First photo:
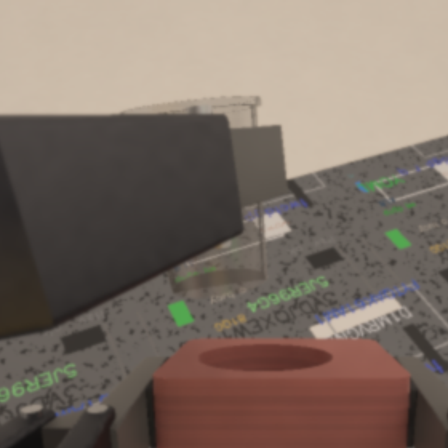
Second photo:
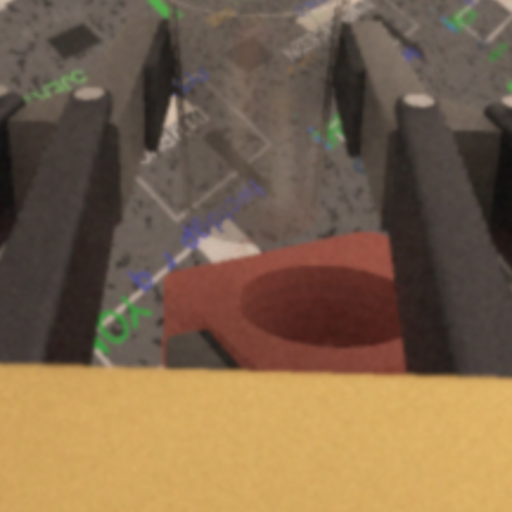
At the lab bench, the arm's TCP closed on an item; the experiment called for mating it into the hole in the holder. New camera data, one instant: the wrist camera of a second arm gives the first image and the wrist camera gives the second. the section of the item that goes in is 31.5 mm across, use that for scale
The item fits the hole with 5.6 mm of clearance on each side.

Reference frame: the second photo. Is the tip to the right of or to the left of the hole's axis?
left
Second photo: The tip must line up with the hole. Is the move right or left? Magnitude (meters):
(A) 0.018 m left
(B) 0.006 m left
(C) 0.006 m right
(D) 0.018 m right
D
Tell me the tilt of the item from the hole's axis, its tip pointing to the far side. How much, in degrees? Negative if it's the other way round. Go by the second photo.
13
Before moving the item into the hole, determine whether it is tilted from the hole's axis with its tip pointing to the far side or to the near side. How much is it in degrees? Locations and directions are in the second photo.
13 degrees to the far side
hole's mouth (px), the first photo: (265, 356)
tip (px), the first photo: (220, 283)
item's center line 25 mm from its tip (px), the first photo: (207, 205)
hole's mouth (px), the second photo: (329, 301)
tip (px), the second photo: (251, 205)
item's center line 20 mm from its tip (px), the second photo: (252, 127)
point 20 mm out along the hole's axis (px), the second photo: (330, 217)
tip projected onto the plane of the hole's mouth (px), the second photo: (250, 297)
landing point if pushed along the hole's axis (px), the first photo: (221, 349)
